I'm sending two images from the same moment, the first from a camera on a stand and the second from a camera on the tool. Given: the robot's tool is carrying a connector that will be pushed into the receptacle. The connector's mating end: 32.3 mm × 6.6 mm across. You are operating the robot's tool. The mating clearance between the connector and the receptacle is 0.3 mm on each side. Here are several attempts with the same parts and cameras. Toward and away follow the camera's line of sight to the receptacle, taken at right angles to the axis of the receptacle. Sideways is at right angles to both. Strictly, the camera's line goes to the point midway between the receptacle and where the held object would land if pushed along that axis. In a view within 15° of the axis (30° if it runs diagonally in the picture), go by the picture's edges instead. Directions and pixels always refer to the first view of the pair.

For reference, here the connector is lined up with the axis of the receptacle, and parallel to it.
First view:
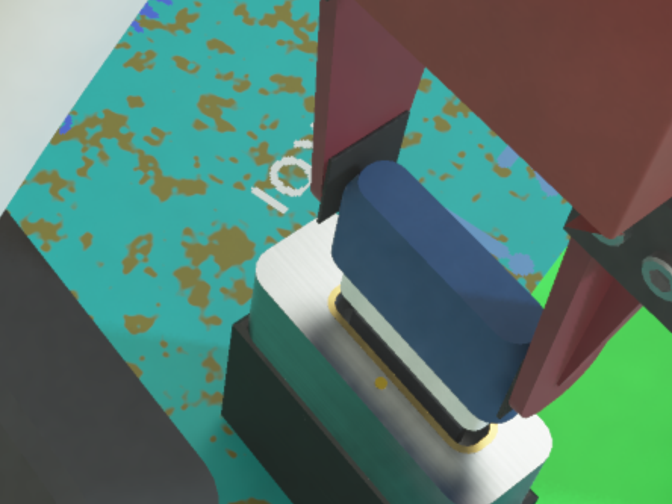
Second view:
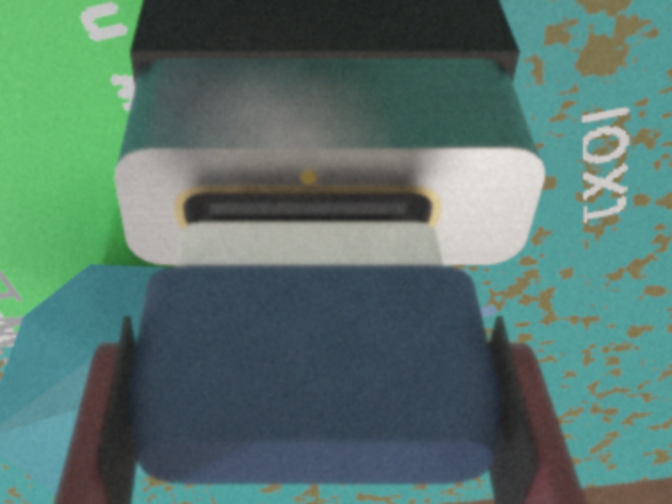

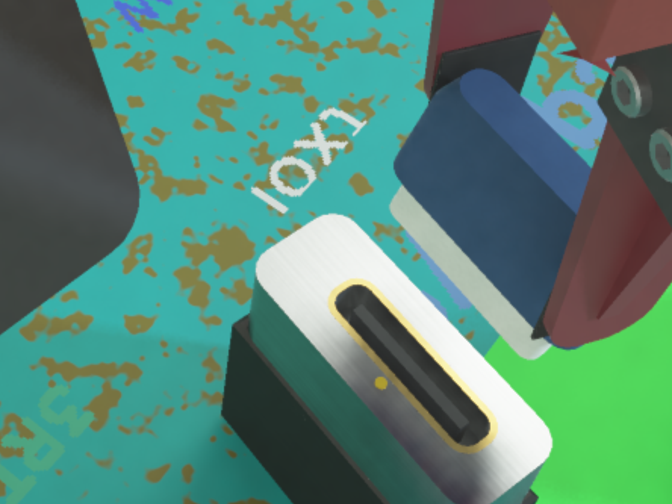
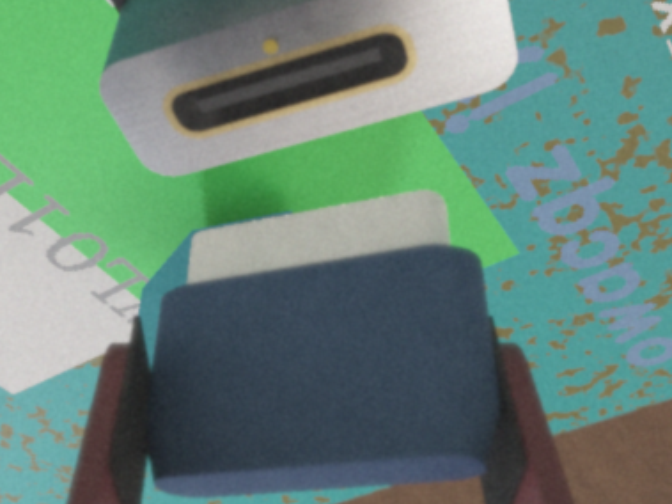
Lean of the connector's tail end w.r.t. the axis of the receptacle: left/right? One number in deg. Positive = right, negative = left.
11

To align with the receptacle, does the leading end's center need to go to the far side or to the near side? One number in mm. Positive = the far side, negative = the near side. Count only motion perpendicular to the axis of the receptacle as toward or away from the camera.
-7.5

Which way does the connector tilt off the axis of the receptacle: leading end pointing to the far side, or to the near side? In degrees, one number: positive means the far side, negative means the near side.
-7

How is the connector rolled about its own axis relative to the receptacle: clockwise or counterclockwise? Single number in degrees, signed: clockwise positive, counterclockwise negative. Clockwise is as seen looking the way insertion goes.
-2

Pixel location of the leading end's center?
(466, 274)

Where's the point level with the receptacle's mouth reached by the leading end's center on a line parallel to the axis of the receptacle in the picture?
(445, 332)

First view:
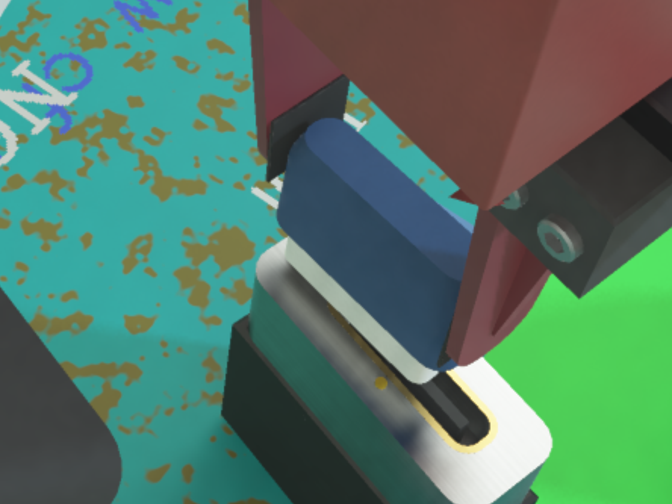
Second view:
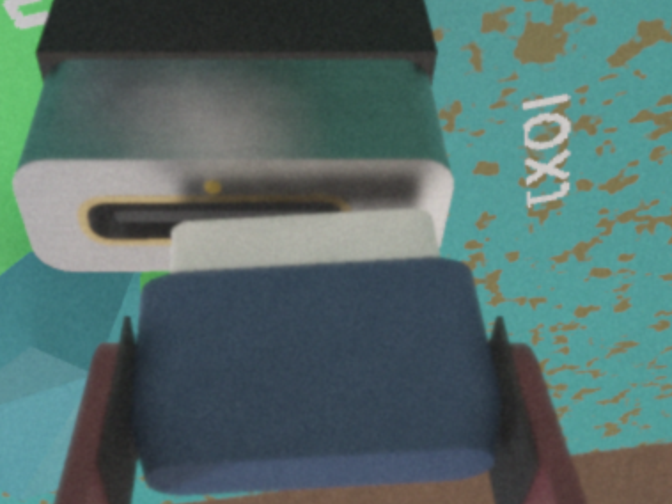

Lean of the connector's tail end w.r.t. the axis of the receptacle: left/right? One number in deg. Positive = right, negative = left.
1

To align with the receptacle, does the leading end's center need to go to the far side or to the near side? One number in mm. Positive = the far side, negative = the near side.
-4.7

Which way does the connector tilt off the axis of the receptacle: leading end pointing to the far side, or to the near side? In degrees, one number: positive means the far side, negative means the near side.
-5

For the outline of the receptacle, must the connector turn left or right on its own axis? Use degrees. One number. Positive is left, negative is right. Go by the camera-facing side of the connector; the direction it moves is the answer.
3

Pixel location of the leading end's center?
(360, 308)

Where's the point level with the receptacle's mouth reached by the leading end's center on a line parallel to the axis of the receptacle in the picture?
(357, 318)

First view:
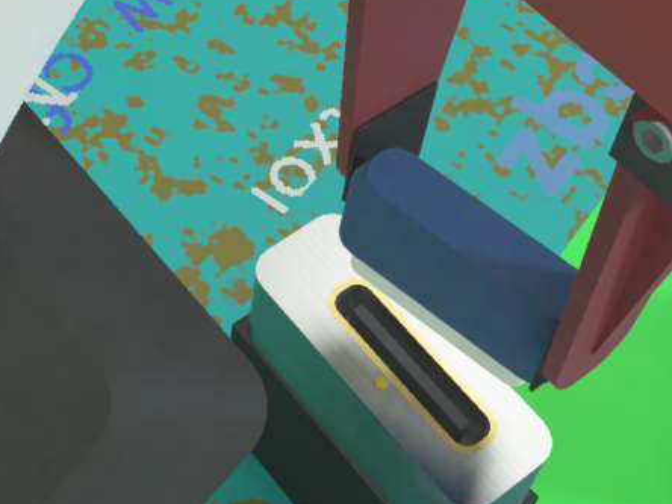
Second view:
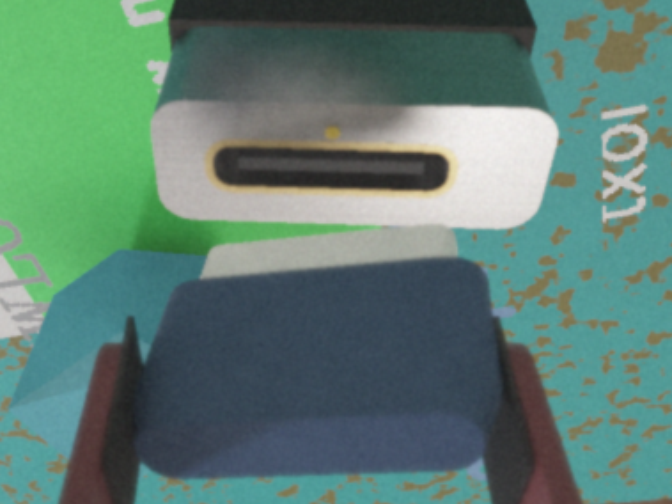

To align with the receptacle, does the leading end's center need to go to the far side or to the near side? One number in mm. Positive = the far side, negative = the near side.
-2.9

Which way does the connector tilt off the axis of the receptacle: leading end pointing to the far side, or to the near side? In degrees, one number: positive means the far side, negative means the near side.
7

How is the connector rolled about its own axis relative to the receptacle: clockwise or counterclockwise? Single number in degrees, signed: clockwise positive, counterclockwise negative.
-14

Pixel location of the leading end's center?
(440, 312)

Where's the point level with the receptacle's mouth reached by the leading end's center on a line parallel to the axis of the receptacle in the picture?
(426, 351)
